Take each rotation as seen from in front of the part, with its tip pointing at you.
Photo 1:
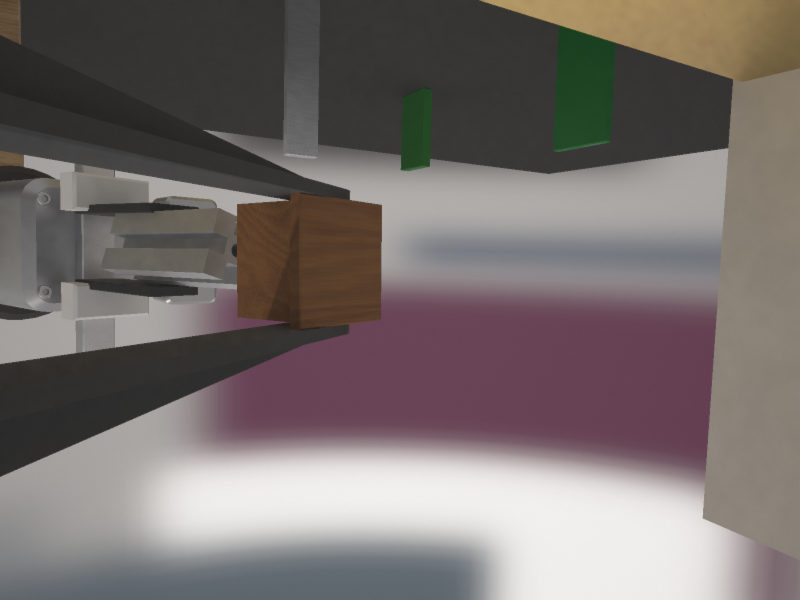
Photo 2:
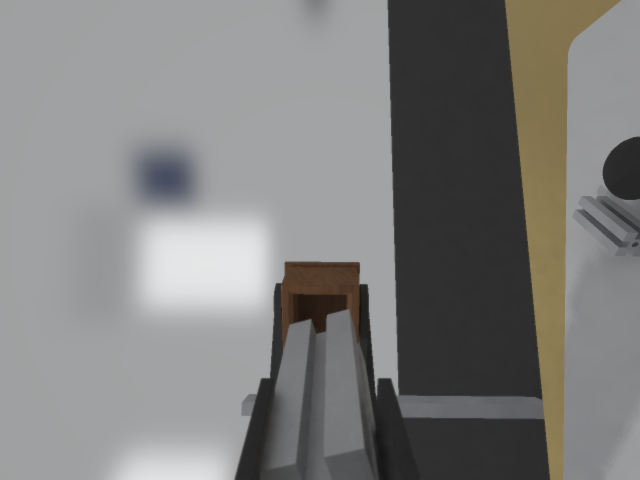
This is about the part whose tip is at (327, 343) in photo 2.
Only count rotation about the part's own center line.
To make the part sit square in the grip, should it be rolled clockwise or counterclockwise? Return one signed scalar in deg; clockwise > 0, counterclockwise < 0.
-17
